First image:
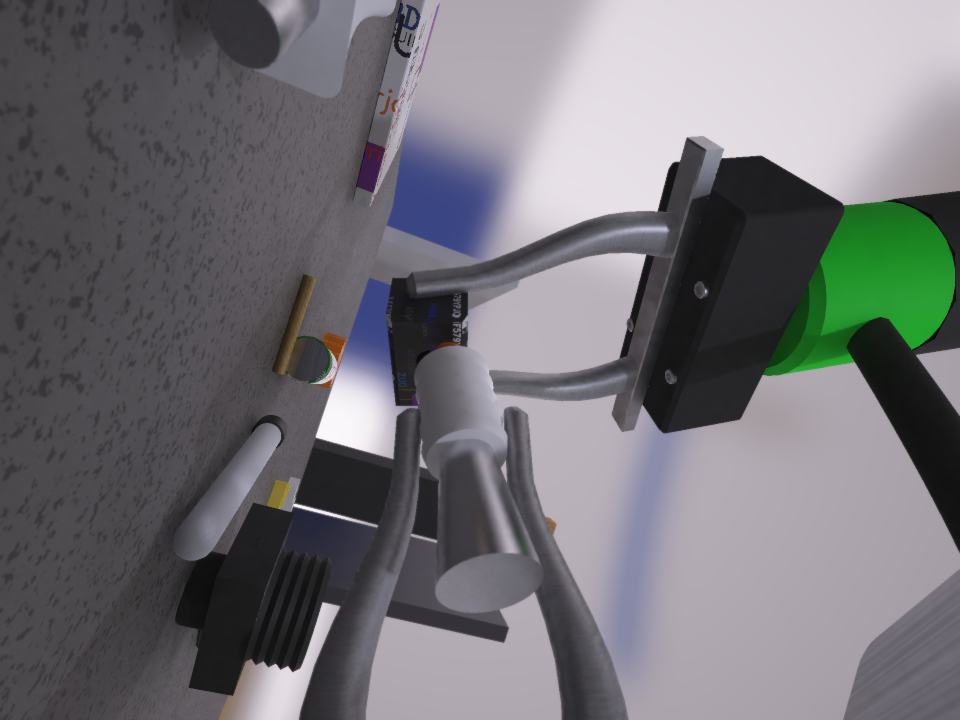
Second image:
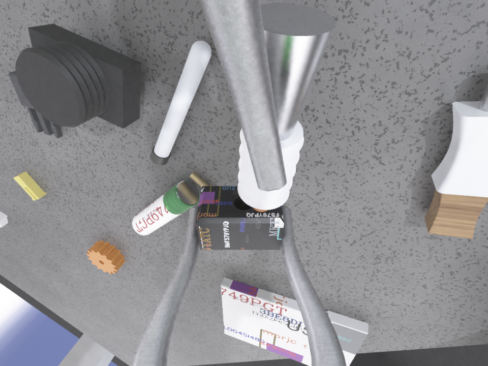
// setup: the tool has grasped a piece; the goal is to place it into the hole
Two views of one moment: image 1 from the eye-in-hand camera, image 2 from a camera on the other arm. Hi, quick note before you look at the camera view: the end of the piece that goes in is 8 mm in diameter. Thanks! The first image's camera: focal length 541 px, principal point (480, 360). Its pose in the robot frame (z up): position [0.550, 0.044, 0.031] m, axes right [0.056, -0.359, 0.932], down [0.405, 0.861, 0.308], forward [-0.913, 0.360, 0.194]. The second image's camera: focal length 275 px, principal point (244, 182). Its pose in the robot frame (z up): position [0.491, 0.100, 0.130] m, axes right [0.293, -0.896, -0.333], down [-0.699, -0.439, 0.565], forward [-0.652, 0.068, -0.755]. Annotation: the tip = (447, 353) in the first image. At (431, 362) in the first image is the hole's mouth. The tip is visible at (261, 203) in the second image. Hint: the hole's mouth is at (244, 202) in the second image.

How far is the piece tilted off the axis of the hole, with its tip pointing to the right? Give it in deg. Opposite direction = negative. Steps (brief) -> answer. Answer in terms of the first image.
Tip at (447, 353)
50 mm back along its center line: (476, 507)
If it were straight, that would be at (442, 516)
The difference has a component of 32.5 px to the right
At about 5.07 px/mm, that's 32.5 / 5.07 = 6.4 mm
Its rear end leans asin(6.4 / 50) = 7° that way, so its tip points to the left
Final answer: -7
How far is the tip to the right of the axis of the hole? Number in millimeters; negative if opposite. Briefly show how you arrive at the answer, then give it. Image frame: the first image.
Tip at (447, 353), hole at (431, 362)
Gap along the axis ≈ 3.9 mm
Pushed straight in, it lands at (448, 344)
Its miss has a component of 15.9 px to the right
Scale that way ≈ 3.62 px/mm
Offset = 15.9 / 3.62 = 4.4 mm
Final answer: 4.4
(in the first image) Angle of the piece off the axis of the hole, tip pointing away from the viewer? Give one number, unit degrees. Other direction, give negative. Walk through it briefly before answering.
If it were straight, the piece would be seen about 40° from end-on
It's seen about 38° from end-on
Its rear end leans 40 - 38 = 2° toward the viewer, so its tip points away from the viewer
Final answer: 2
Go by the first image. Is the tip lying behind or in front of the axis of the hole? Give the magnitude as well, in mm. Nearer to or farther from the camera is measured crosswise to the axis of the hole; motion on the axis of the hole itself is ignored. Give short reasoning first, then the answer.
The first image: tip at (447, 353), hole at (431, 362)
The second image: tip at (261, 203), hole at (244, 202)
Let g be the gap along the axis, d the offset away from the first image's camera, and s the offset to the right in the first image
s ≈ 4.4 mm
In the first image it looks -2.8 mm out along the axis: 0.66 g + 0.75 d - 0.02 s = -2.8
In the second image it looks 6.7 mm across the axis (right is positive): -1.0 d - 0.06 s = 6.7
Solving: g = 3.8 mm, d = -7.0 mm
Final answer: in front, 7.0 mm
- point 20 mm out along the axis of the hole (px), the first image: (427, 414)
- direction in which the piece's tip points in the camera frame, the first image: [-0.16, -0.62, 0.77]
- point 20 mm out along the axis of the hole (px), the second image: (244, 163)
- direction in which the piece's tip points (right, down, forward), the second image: [-0.05, 0.65, 0.76]
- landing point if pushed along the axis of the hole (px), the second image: (260, 210)
